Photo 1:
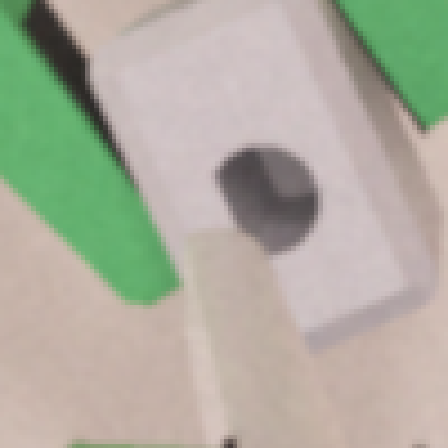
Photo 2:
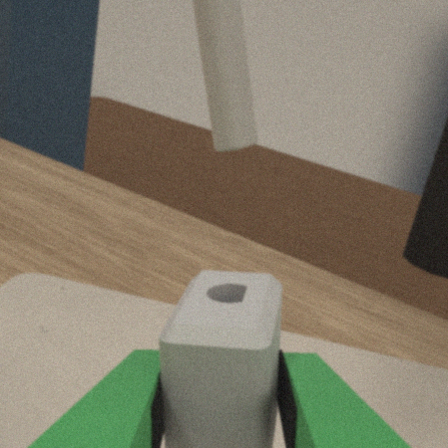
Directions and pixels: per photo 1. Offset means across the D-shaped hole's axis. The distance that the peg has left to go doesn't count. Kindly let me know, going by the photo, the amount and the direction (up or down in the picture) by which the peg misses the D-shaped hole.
Down, 1 mm

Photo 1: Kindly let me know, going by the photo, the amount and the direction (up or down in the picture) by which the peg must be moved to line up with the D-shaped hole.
Up, 1 mm

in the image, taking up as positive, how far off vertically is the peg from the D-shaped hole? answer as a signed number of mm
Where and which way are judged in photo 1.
-1 mm

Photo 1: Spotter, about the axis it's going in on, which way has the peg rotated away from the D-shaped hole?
Clockwise

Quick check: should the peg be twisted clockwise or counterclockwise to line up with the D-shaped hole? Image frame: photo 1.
counterclockwise

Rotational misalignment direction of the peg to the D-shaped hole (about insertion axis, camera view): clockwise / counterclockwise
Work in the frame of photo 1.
clockwise

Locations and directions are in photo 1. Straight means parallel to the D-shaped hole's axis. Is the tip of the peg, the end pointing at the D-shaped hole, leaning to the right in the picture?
No

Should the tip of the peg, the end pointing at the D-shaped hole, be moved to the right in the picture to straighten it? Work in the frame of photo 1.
Yes

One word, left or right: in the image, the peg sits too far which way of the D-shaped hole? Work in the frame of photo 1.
left

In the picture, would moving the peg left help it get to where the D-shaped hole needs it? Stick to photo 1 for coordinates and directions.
No
